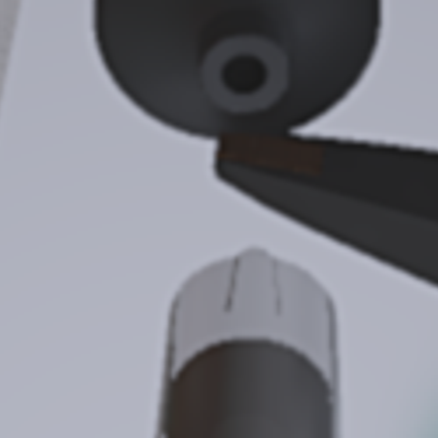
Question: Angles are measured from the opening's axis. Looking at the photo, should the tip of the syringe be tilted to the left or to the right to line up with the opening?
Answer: To the left.
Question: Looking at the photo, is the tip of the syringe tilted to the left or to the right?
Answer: To the right.
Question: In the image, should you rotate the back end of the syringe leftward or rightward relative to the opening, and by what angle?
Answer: Rightward, 4°
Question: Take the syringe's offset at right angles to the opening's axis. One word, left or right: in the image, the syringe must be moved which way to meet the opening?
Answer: right
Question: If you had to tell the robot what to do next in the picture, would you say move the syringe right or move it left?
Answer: I'd say move it right.
